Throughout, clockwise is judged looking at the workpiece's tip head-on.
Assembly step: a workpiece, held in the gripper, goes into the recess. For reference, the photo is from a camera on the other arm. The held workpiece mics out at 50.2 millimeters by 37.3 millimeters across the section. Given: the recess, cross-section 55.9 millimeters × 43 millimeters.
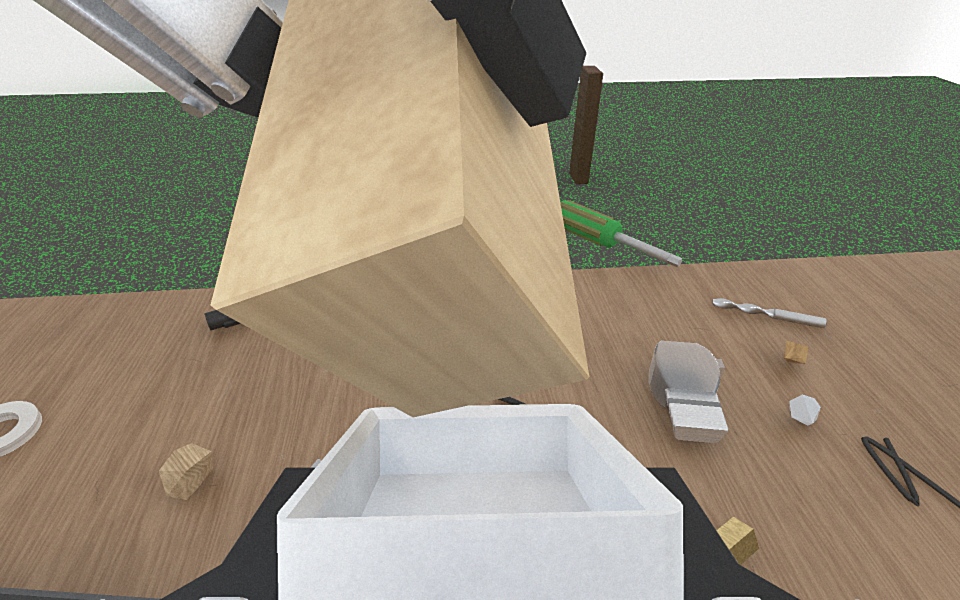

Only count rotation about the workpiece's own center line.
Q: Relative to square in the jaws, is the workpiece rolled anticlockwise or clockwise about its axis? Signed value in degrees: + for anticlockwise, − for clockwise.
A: -11
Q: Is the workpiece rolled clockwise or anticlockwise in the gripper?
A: Clockwise
